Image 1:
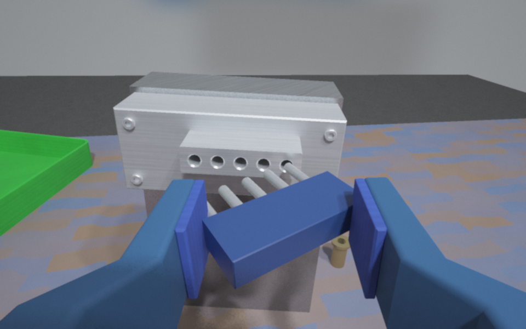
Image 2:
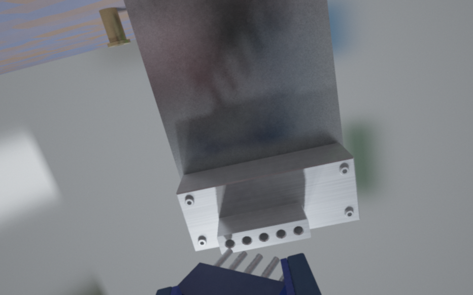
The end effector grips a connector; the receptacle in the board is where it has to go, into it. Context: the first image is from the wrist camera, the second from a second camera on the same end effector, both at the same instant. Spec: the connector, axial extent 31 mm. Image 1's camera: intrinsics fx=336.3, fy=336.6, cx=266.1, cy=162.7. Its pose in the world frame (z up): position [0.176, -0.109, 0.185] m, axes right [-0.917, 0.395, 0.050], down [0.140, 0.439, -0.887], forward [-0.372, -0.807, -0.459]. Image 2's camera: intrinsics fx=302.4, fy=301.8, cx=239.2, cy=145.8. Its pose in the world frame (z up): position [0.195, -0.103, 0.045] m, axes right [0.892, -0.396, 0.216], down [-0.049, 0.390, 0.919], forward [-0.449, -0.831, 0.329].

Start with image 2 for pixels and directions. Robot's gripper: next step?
Swing the connector's rear end 34° to the right, pivoting on its leading end. Turn it 4° clockwise, as seen from its rear end. Move the connector 2.9 mm to the right. Then slide it straight in.
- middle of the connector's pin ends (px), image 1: (245, 181)
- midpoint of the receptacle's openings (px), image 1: (240, 163)
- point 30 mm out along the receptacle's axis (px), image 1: (229, 214)
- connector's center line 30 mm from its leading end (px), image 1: (305, 238)
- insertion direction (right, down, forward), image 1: [0.03, -0.46, 0.89]
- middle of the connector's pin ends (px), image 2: (259, 256)
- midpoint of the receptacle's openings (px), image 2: (264, 237)
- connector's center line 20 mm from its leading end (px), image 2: (233, 291)
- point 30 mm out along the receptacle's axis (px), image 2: (271, 288)
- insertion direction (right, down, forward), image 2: [-0.01, -0.33, 0.94]
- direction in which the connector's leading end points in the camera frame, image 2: [0.54, -0.37, 0.75]
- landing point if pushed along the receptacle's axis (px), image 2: (257, 238)
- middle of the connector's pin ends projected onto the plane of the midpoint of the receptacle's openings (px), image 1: (248, 163)
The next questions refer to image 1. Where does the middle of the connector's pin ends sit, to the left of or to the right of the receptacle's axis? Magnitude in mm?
right, 2.8 mm
